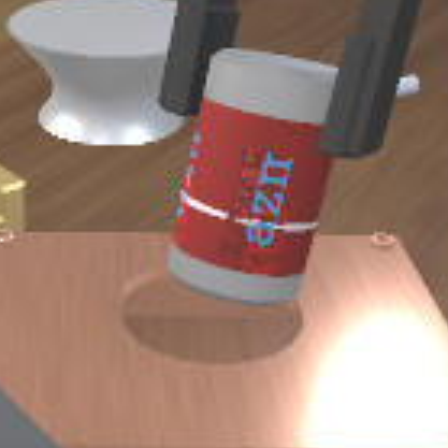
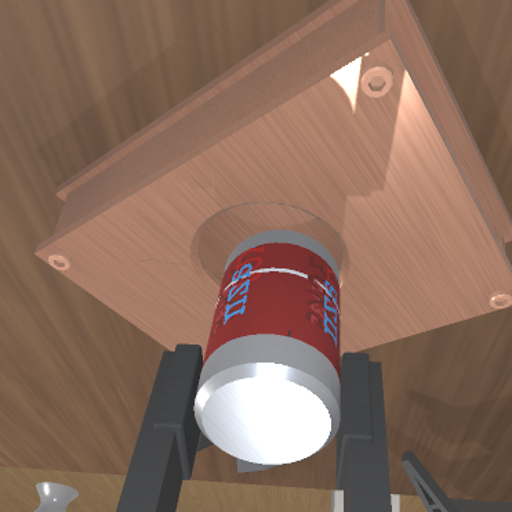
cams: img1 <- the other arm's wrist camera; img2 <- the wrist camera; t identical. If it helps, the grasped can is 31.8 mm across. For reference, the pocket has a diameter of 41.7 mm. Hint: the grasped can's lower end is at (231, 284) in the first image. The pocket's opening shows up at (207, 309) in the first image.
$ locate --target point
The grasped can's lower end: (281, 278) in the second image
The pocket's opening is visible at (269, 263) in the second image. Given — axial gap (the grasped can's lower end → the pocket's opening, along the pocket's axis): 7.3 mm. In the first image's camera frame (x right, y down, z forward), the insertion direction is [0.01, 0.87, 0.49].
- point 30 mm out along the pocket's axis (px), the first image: (217, 199)
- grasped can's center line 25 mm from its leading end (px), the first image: (254, 184)
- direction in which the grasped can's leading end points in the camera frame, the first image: [-0.16, 0.94, 0.30]
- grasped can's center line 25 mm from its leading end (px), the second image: (275, 336)
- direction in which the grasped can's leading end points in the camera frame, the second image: [0.09, -0.73, 0.68]
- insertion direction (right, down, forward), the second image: [0.10, -0.88, 0.46]
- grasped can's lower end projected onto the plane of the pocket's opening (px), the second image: (284, 257)
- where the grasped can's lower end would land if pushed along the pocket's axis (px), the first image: (228, 309)
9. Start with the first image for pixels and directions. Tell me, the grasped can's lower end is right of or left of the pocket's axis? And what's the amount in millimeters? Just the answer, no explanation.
5.0 mm right
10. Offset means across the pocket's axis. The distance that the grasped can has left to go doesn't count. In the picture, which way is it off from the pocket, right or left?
right
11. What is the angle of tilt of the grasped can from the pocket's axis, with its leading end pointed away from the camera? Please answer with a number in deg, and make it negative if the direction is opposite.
-14
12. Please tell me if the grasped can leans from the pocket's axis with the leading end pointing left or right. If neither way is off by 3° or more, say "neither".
left
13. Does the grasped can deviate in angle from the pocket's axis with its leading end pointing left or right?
left
